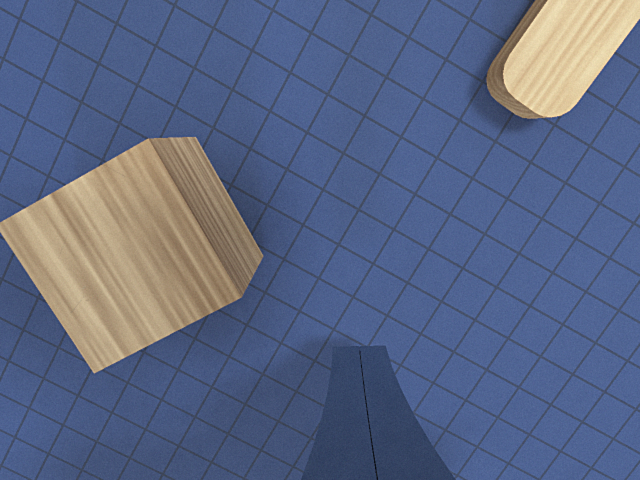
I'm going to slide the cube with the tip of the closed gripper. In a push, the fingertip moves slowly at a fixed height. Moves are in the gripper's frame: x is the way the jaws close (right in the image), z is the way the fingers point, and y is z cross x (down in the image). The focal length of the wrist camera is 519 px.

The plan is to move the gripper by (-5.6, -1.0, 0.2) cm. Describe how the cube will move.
It slides, and turns clockwise by about 20° (seen from above).

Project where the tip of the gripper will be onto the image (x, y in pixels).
(112, 323)

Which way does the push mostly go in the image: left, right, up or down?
left

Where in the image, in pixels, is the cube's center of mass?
(150, 242)

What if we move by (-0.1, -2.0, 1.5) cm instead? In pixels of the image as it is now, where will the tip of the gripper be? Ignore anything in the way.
(352, 254)
